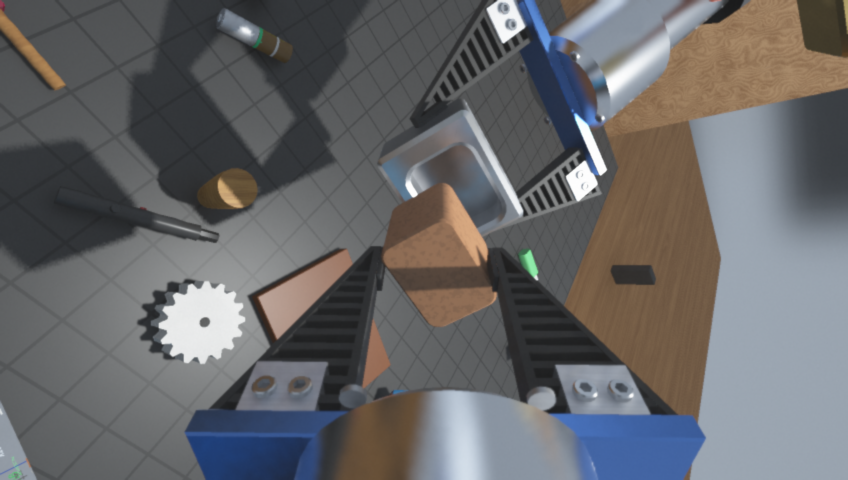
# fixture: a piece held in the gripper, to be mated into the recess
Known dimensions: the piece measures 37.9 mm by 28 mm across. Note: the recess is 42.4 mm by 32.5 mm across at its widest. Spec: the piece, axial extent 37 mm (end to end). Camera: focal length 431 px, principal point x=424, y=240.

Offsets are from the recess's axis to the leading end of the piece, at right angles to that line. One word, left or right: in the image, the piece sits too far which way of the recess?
left
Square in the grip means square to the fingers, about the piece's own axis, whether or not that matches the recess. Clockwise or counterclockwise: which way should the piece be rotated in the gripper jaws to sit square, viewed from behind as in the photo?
Clockwise
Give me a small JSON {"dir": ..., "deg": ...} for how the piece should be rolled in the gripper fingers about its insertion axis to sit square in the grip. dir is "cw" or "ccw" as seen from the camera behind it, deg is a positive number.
{"dir": "cw", "deg": 32}
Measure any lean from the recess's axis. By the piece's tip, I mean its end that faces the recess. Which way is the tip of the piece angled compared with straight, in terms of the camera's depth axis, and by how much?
Away from the camera, 3°
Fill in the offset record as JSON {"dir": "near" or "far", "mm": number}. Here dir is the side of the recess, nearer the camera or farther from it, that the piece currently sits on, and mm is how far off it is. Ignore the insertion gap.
{"dir": "far", "mm": 2.9}
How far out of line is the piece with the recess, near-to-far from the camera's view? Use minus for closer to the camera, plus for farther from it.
+2.9 mm
